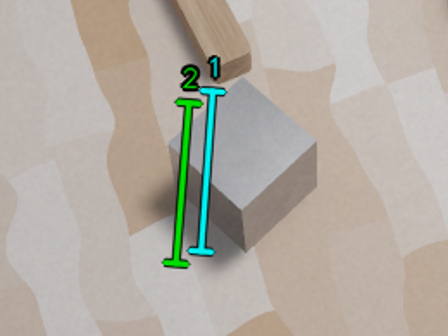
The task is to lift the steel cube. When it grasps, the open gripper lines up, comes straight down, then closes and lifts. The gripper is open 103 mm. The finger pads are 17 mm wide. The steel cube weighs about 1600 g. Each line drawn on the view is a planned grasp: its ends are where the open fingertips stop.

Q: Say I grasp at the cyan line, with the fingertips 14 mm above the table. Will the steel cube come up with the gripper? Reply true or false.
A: false
